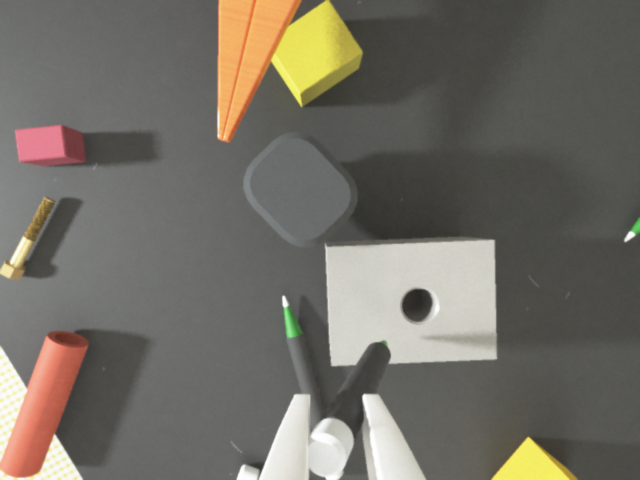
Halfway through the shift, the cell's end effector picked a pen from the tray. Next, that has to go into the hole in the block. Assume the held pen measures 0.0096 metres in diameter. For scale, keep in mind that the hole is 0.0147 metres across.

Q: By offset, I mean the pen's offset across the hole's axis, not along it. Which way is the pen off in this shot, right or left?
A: It's off to the left.
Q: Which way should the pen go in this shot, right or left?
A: It should go right.
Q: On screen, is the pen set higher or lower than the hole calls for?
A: lower
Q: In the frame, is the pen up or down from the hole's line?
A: It's down from the line in the frame.
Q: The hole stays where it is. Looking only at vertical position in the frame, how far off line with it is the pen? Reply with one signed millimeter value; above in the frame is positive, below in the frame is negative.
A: -13 mm
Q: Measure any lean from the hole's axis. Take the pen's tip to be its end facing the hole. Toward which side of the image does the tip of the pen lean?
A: Right
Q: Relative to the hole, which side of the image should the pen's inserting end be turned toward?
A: Left
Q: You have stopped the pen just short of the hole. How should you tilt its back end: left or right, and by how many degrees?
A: Right, 15.5°
